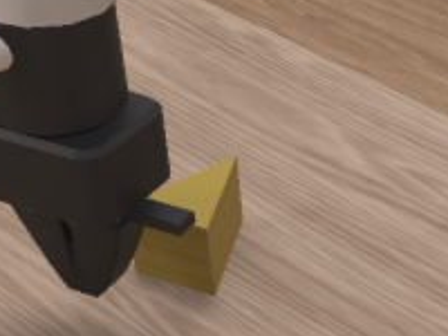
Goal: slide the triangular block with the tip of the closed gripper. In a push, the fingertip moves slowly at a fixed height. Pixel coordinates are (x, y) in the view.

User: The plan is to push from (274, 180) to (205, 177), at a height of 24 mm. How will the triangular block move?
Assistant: It slides, and turns counterclockwise by about 40° (seen from above).
